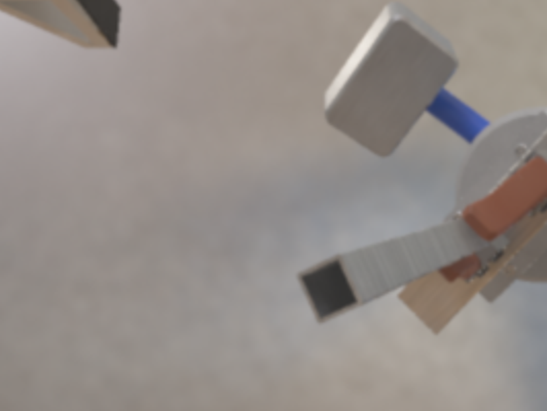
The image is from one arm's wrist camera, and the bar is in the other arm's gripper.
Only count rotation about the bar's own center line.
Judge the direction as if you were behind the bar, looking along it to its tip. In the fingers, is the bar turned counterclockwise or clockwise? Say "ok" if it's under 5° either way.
Counterclockwise

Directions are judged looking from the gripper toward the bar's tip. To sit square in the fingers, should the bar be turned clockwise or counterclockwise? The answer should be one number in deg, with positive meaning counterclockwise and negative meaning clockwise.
-21.4

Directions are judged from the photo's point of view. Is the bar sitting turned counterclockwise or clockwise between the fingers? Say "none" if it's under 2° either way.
Clockwise

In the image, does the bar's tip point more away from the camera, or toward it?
Toward
